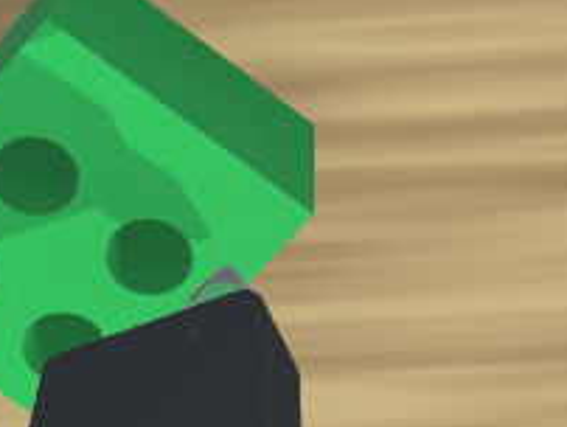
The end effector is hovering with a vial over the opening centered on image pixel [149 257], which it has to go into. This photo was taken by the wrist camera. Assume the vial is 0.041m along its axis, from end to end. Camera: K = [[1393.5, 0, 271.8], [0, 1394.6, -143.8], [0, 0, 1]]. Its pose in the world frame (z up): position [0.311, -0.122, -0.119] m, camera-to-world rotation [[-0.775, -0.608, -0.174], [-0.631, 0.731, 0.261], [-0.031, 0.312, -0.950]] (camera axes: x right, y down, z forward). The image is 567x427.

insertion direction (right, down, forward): [0.03, -0.31, 0.95]
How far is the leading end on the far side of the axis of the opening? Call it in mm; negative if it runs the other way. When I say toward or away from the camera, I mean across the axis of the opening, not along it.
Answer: -2.6
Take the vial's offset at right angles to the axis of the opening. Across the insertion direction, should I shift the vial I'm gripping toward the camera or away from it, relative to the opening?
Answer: I should shift it away from the camera.
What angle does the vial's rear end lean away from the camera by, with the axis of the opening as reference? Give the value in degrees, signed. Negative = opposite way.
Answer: 0
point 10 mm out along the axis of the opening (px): (139, 307)
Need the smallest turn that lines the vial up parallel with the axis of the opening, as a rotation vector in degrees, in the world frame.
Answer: [0, 0, 0]
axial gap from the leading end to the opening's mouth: 4.5 mm
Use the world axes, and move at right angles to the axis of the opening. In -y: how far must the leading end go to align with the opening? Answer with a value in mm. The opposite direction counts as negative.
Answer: -7.2
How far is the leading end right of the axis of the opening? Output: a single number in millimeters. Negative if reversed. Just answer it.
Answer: 9.9
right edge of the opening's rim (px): (192, 264)
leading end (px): (227, 273)
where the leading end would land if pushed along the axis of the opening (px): (230, 251)
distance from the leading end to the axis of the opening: 10.2 mm
